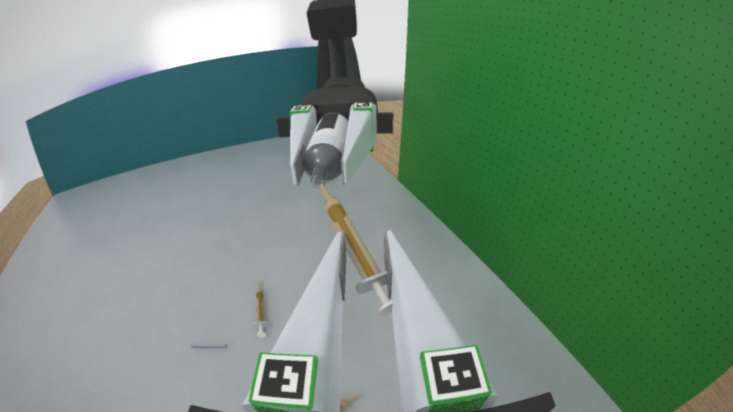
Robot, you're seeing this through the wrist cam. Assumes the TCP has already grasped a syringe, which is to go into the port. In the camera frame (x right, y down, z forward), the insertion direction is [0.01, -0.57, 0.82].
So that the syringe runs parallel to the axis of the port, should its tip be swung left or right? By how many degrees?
Right, 28°

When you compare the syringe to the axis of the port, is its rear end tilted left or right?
Right

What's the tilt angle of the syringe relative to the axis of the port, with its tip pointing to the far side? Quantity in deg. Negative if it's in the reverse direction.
-2
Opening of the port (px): (317, 182)
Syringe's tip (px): (322, 185)
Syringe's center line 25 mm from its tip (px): (336, 212)
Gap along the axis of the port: 4.3 mm
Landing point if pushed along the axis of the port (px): (322, 182)
